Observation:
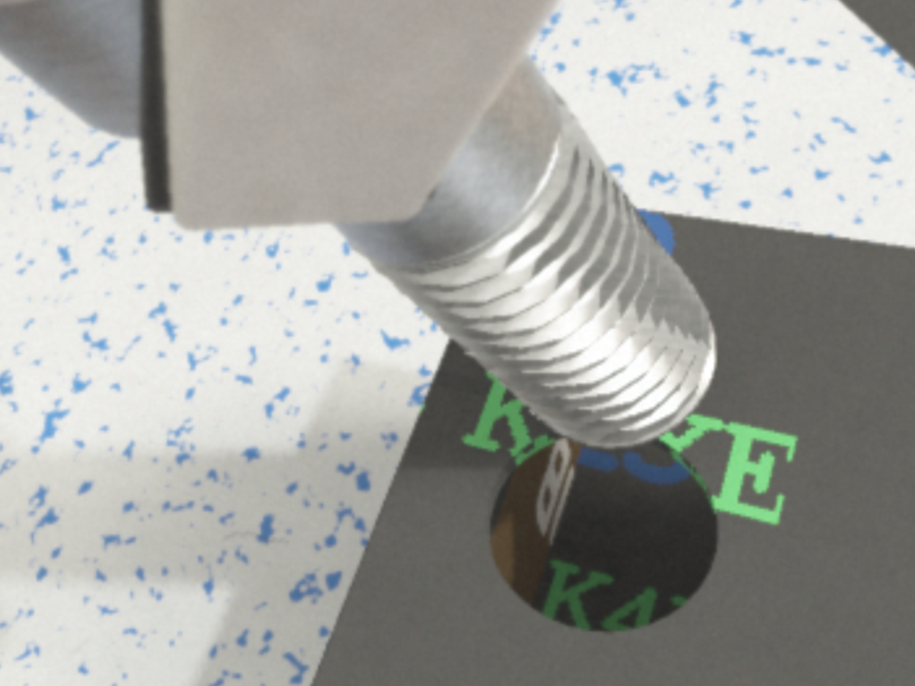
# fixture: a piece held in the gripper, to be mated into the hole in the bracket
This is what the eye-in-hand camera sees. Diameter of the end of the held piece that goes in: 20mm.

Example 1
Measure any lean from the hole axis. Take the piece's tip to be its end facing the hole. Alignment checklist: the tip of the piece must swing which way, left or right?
left
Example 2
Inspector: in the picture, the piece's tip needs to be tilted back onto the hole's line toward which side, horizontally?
Left
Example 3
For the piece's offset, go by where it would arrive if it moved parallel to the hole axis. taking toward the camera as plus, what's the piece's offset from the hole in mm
-14 mm
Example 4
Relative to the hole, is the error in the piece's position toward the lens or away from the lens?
Away from the lens
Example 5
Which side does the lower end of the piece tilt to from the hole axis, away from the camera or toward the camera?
Away
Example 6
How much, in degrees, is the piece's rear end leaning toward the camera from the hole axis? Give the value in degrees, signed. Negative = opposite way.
6
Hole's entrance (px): (598, 521)
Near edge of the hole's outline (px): (620, 631)
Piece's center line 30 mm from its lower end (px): (498, 221)
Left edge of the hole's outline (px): (486, 536)
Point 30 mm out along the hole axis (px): (555, 356)
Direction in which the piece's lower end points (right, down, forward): [0.56, 0.47, 0.68]
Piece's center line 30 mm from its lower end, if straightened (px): (580, 165)
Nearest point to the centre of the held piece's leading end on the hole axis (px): (591, 495)
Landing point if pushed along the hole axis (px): (622, 386)
